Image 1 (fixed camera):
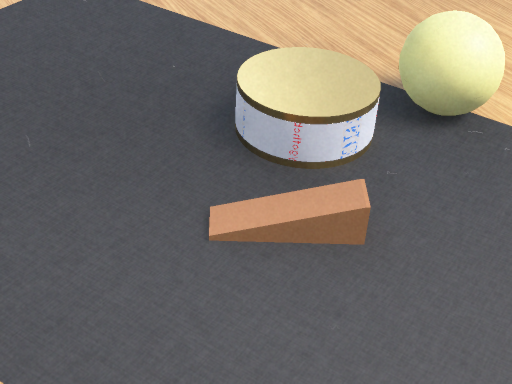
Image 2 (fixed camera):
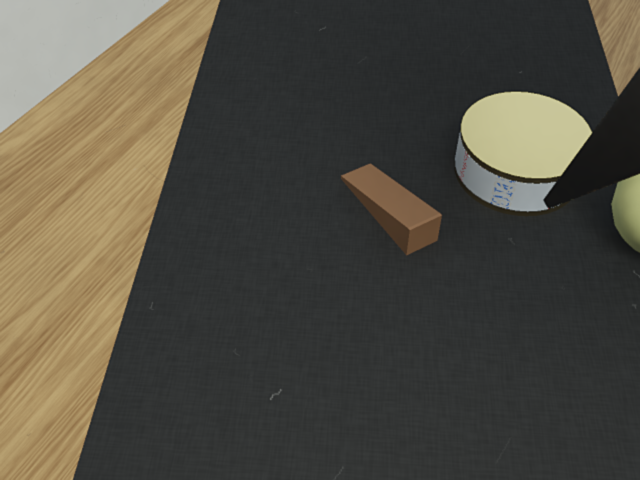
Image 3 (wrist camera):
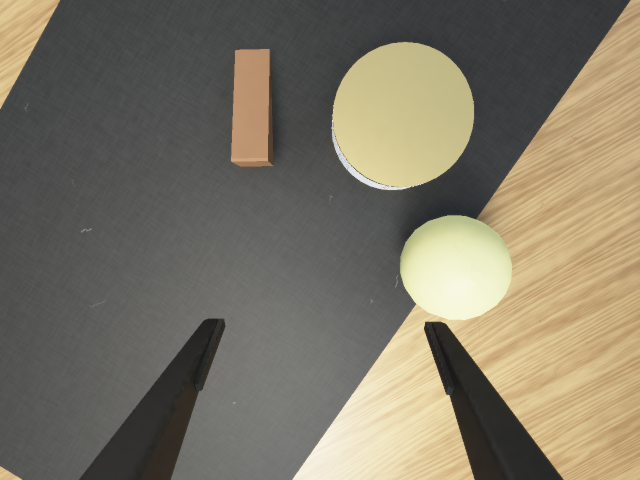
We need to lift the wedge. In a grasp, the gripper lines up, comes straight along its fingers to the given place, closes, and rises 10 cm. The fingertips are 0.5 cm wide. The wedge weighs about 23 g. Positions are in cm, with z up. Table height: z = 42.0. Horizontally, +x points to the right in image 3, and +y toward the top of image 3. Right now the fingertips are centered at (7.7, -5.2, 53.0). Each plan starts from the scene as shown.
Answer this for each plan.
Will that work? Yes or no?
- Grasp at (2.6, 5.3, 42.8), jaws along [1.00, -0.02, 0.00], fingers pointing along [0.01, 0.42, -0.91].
Yes
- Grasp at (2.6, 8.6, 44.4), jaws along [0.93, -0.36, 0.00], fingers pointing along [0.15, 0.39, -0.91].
No
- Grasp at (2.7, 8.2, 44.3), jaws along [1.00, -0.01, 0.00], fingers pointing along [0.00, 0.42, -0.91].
No
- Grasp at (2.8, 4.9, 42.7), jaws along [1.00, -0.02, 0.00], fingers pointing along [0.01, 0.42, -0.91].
Yes
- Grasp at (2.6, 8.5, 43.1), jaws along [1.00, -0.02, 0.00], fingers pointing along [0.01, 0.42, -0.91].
No
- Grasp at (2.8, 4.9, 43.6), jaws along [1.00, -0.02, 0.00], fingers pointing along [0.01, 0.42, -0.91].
Yes
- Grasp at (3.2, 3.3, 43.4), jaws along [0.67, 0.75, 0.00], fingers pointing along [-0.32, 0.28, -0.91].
No
